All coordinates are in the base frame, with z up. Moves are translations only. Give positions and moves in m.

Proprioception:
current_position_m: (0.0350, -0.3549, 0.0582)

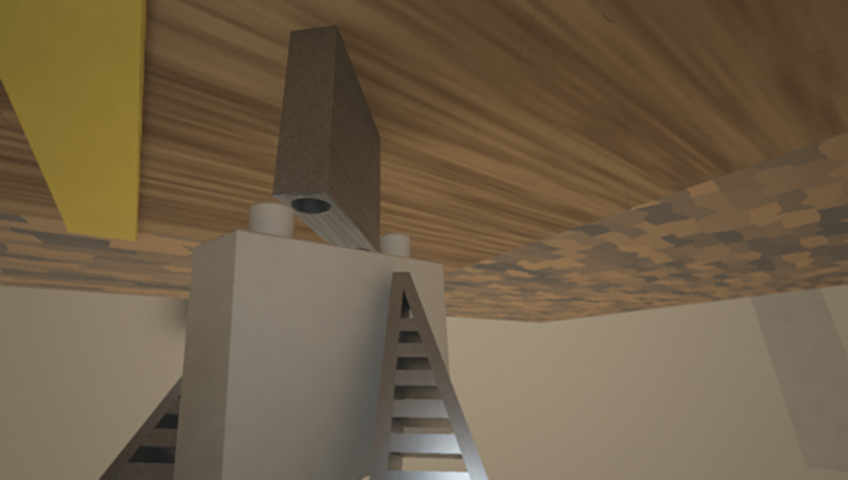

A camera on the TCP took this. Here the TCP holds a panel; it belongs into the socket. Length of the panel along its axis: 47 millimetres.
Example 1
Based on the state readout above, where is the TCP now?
(0.0350, -0.3549, 0.0582)

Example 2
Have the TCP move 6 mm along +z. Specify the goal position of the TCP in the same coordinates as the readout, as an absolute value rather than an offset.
(0.0350, -0.3549, 0.0642)
